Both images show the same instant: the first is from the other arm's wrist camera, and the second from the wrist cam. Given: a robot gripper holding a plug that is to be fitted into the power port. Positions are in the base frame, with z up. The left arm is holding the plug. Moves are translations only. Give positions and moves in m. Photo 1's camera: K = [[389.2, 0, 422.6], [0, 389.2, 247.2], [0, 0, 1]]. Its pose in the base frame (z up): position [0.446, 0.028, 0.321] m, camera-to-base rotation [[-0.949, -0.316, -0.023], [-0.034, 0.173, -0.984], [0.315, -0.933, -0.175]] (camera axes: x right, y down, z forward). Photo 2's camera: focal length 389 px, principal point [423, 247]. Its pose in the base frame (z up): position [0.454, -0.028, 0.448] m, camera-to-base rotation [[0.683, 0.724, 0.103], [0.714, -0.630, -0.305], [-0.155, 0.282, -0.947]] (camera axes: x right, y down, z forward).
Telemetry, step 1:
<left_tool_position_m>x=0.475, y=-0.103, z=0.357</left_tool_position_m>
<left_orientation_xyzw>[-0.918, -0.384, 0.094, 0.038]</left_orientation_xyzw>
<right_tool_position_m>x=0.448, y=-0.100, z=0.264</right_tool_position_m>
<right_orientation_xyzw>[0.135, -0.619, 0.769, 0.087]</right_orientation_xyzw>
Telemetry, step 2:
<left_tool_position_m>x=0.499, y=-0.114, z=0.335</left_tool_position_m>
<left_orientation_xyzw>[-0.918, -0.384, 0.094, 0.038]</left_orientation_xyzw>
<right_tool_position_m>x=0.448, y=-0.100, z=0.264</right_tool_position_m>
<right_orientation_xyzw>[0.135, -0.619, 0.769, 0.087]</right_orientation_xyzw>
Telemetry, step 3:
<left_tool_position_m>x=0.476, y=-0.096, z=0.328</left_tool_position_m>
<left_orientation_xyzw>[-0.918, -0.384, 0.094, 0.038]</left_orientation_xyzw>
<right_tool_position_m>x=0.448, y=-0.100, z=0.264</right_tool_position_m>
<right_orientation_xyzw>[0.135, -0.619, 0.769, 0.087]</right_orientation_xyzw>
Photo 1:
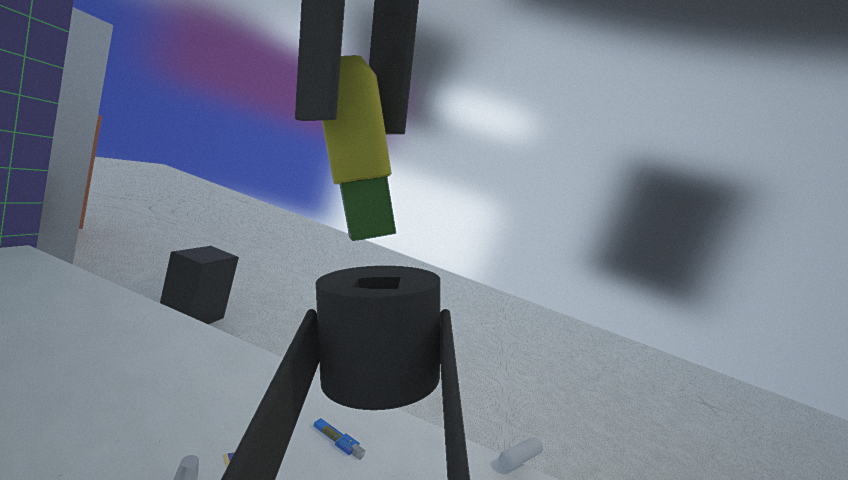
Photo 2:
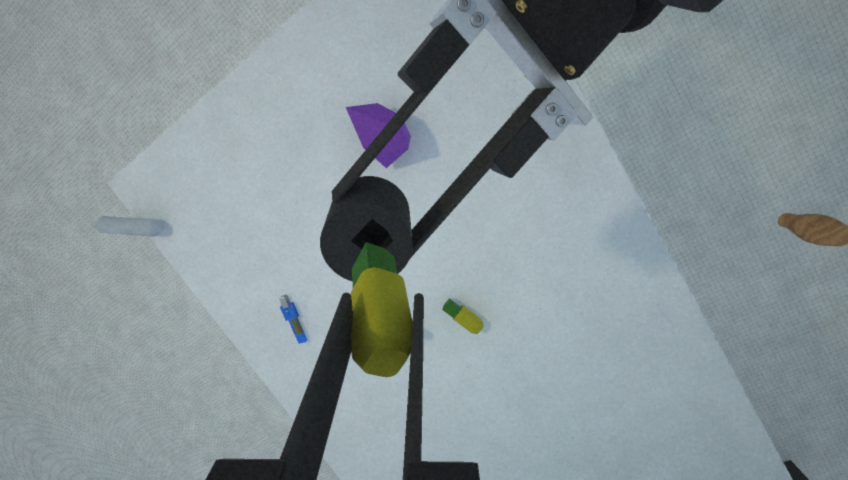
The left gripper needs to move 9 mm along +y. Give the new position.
x=0.476, y=-0.087, z=0.328
